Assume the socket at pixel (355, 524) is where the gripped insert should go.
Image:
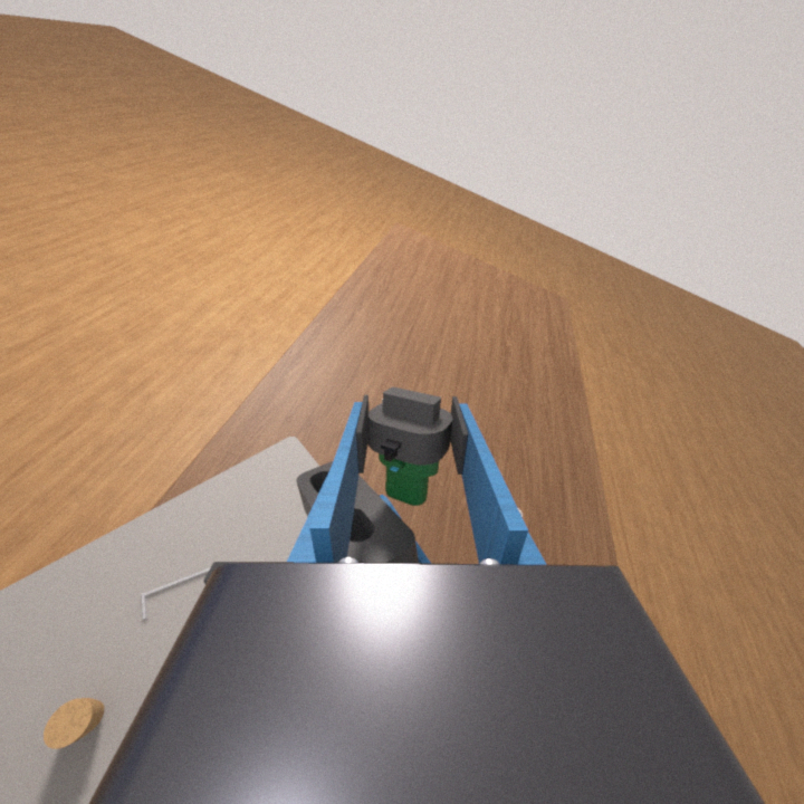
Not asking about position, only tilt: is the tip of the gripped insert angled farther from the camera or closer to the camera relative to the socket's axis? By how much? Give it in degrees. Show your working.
Tip at (405, 495)
50 mm back along its center line: (411, 408)
If it were straight, that would be at (394, 409)
The difference has a component of 1.3 px closer to the camera
At about 0.88 px/mm, that's 1.3 / 0.88 = 1.5 mm
Its tail end leans asin(1.5 / 50) = 2° that way, so its tip points farther from the camera
So: farther, 2°
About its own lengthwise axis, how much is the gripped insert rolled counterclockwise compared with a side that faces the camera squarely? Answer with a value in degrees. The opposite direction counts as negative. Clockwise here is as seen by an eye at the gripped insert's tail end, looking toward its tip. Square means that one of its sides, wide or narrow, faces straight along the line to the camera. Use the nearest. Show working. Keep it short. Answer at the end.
Across its tip, its midline runs from (387, 488) to (424, 502)
Square to the camera, that would run from (385, 493) to (426, 496)
So it's rolled about 24° clockwise
So: -24
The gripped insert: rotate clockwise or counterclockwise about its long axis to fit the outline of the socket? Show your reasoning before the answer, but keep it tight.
Across its tip, its midline runs from (387, 488) to (424, 502)
Matched to the socket, that would run from (395, 484) to (417, 507)
So it's rolled about 31° counterclockwise
So: clockwise
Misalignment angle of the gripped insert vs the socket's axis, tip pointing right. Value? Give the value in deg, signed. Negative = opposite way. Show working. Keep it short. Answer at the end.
Tip at (405, 495)
50 mm back along its center line: (411, 408)
If it were straight, that would be at (394, 409)
The difference has a component of 16.1 px right
At about 2.11 px/mm, that's 16.1 / 2.11 = 7.6 mm
Its tail end leans asin(7.6 / 50) = 9° that way, so its tip points left
So: -9
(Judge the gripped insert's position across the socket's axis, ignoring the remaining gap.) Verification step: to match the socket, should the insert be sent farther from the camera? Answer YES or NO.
NO
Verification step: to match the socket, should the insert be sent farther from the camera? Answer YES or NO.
NO
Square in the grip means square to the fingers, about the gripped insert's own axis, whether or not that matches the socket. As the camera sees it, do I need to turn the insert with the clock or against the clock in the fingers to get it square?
against
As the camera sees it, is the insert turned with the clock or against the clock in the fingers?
with
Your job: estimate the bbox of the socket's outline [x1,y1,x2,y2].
[336, 508, 374, 542]
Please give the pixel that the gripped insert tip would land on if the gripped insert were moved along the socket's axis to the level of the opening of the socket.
(406, 500)
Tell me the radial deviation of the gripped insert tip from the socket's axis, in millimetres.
29.5 mm
